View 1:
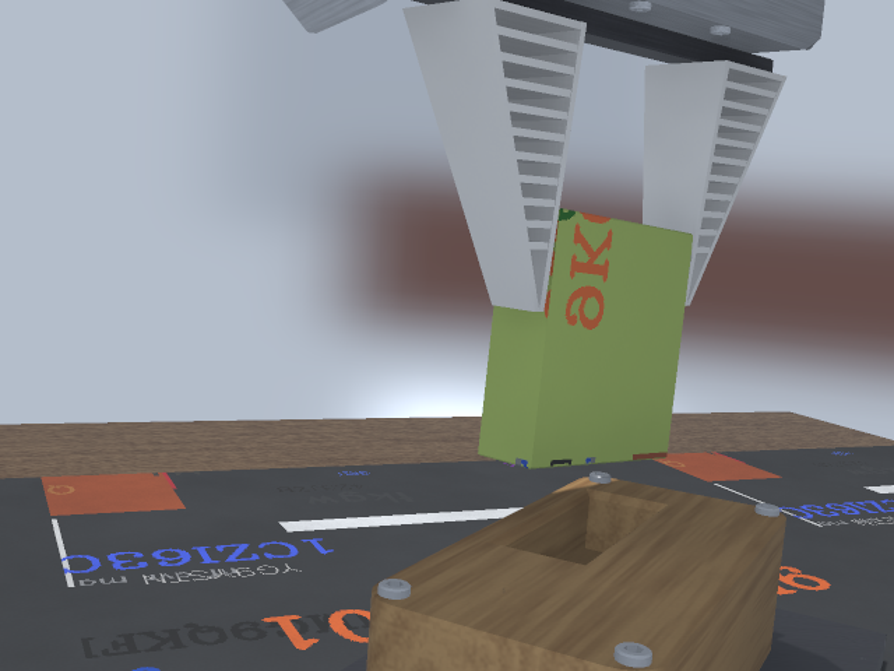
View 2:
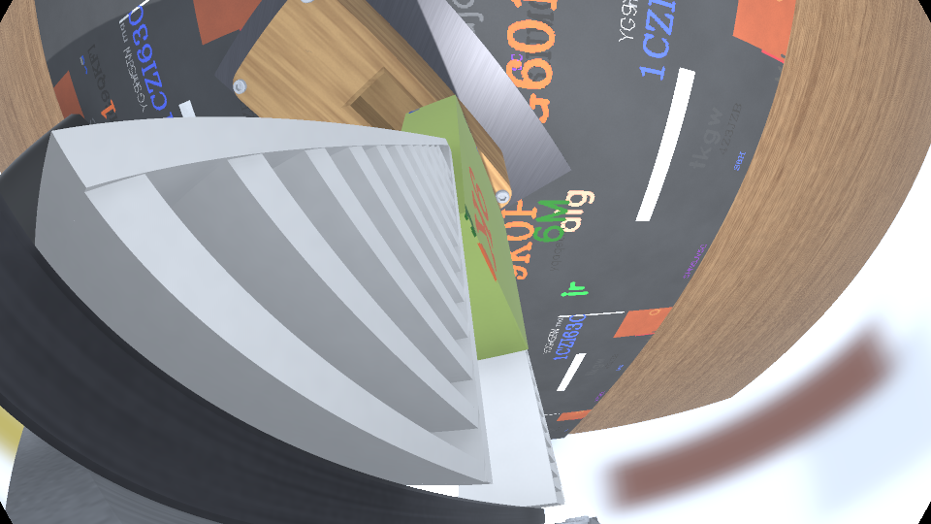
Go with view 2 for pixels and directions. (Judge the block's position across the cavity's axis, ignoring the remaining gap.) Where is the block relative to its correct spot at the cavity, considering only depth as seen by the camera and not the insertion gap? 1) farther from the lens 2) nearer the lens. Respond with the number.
1

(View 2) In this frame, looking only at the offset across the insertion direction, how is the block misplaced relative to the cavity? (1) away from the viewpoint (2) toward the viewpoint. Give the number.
1

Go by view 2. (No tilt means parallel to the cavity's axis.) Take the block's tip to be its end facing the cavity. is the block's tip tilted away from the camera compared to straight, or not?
no

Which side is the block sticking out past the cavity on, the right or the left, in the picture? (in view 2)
right

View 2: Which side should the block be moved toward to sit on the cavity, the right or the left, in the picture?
left

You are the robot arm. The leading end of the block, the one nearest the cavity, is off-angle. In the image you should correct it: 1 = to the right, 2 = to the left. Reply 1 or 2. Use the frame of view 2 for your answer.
1

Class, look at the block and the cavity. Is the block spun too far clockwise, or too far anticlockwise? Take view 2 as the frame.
clockwise

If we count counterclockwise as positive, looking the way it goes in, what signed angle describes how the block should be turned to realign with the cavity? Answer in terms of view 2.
18.1°
